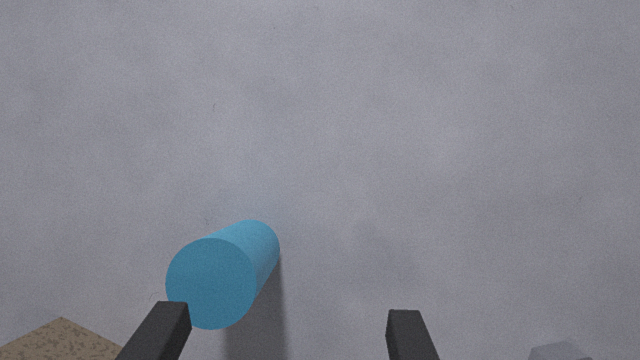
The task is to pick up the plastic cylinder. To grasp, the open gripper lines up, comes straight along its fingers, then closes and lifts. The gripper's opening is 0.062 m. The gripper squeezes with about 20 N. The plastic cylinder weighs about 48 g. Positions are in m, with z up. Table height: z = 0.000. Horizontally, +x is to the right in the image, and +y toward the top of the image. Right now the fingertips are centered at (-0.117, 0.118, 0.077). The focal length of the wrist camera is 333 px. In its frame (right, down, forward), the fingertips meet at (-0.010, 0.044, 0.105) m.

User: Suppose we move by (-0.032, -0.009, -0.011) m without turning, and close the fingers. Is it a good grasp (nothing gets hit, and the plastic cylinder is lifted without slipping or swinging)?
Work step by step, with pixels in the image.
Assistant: Open fingertips: (112, 330) and (289, 337)
Their height above the table: 0.066 m
Way in: clear.
Between the pads: nothing. They close 0.003 m short of it.
Answer: No
